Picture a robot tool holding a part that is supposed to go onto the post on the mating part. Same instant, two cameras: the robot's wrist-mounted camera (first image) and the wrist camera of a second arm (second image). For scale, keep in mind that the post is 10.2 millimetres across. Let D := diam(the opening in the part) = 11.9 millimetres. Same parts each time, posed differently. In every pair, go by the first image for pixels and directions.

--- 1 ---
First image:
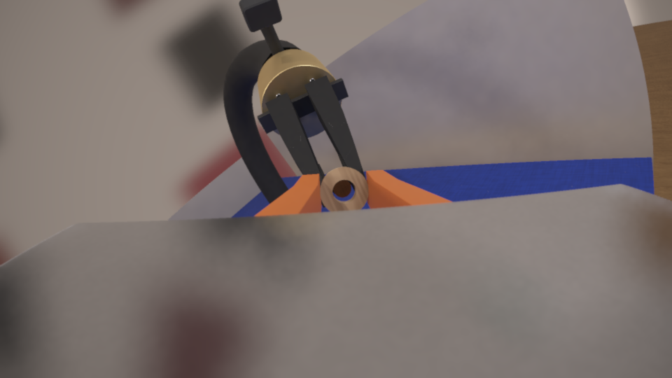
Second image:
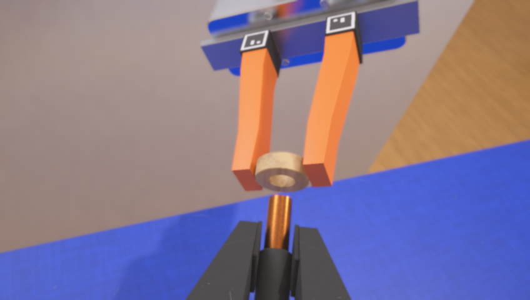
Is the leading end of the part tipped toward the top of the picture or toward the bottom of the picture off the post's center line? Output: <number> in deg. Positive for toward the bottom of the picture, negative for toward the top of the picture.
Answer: 0
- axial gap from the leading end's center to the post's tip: 9.0 mm

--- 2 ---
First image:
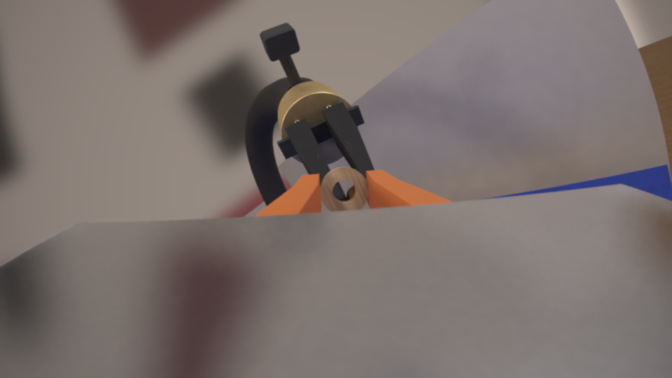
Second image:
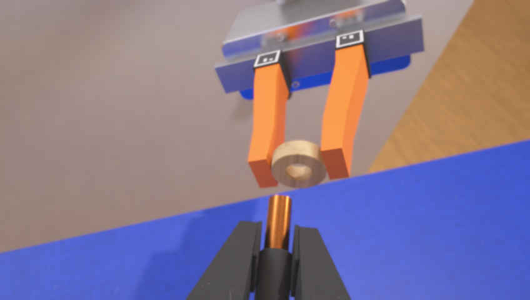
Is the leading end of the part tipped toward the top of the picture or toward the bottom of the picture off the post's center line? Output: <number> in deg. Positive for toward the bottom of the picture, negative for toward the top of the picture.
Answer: -10
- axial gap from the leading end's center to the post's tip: 11.8 mm

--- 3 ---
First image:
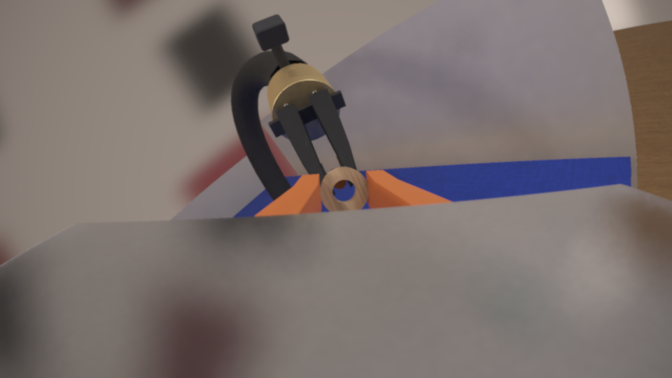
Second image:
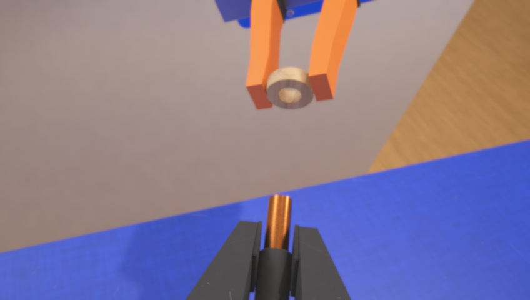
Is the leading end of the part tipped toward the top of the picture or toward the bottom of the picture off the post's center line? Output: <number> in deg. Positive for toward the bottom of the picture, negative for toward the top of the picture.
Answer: 0
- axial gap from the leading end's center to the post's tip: 57.5 mm

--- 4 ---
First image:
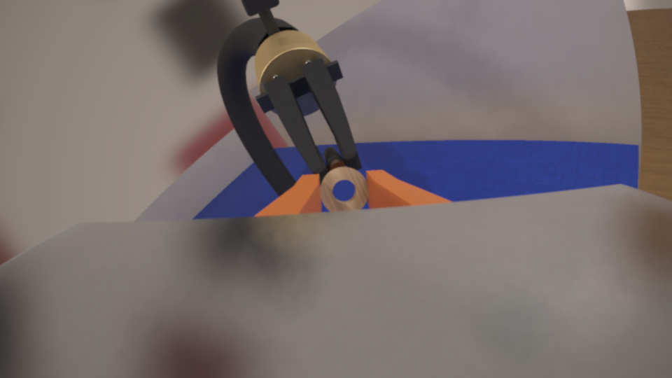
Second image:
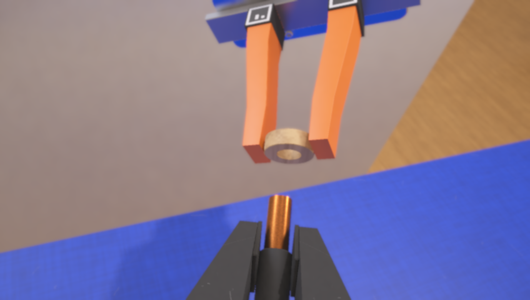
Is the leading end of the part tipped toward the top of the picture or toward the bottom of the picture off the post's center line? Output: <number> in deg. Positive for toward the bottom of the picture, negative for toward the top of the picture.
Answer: +6
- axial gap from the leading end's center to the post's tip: 26.5 mm

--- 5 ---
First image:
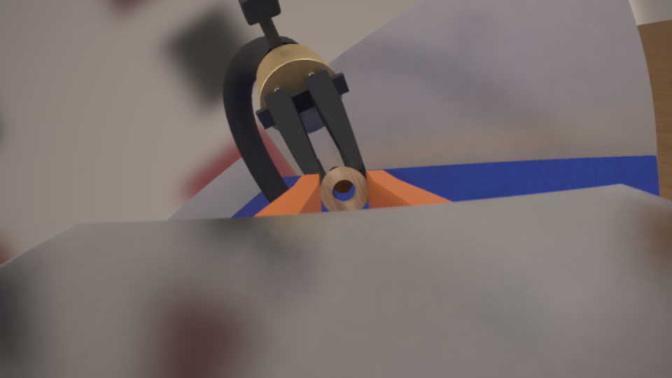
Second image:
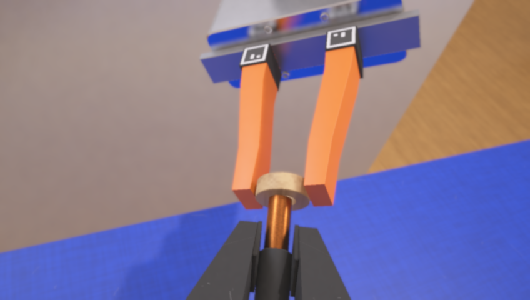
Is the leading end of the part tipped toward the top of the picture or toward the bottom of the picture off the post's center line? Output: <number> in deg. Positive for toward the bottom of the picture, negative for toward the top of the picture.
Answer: 0
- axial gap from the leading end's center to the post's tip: 1.0 mm
